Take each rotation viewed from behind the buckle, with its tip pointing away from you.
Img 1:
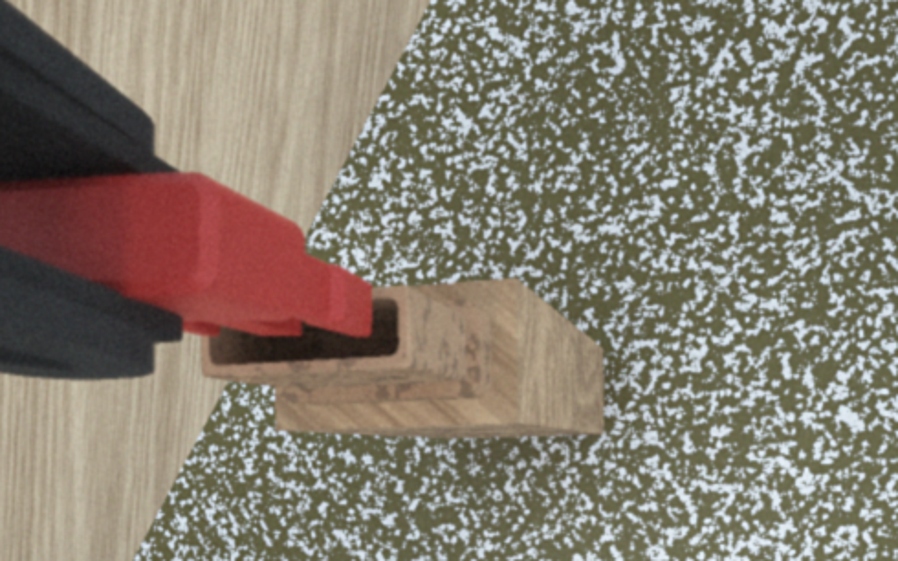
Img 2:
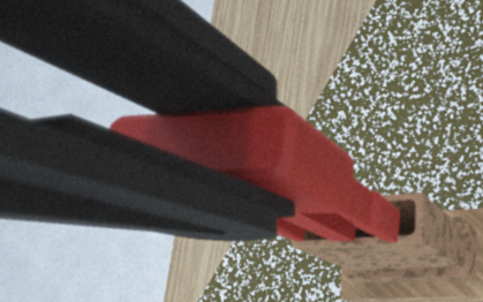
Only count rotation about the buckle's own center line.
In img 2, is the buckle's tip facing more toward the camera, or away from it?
away
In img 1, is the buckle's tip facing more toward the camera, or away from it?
away
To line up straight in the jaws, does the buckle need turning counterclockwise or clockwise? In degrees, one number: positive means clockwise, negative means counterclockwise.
-3
